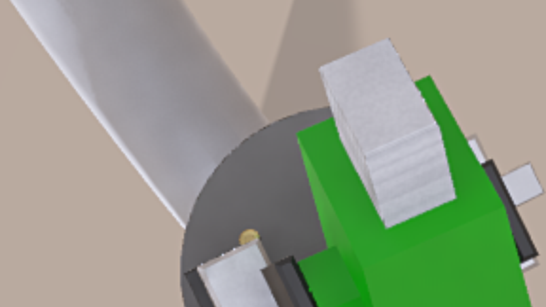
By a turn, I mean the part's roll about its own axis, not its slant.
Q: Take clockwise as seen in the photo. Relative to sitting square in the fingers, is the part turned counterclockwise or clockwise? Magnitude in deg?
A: clockwise, 2°
